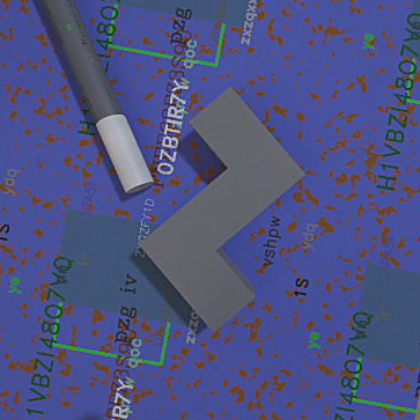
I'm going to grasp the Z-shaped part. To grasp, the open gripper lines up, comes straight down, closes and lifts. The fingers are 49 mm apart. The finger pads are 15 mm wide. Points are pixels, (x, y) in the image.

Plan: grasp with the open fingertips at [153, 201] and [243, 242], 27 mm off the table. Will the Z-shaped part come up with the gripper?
No
